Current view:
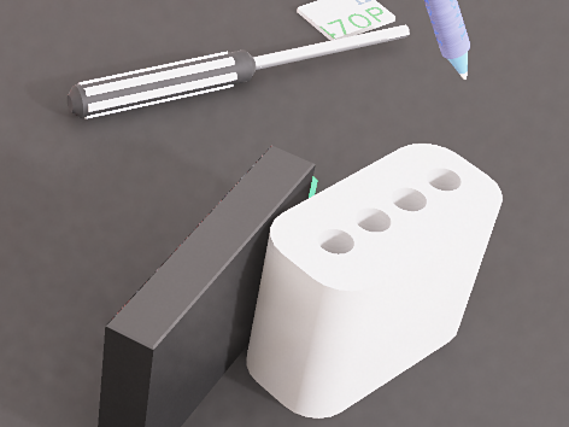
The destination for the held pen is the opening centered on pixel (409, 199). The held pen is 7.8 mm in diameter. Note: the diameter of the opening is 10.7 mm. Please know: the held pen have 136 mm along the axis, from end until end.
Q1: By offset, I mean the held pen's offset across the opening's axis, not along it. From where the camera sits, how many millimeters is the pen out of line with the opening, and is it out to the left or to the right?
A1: 5.9 mm, to the right

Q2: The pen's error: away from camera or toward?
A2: Away from the camera.

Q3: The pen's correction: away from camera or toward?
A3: Toward the camera.

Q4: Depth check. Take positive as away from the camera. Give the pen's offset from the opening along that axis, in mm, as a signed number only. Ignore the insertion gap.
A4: +3.3

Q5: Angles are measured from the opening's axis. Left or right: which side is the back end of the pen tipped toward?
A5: Left

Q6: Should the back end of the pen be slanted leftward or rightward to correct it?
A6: It should be slanted rightward.

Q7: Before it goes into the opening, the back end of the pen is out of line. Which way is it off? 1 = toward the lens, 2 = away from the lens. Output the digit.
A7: 1

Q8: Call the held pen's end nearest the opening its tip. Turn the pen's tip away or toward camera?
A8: toward

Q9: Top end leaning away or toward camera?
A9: toward
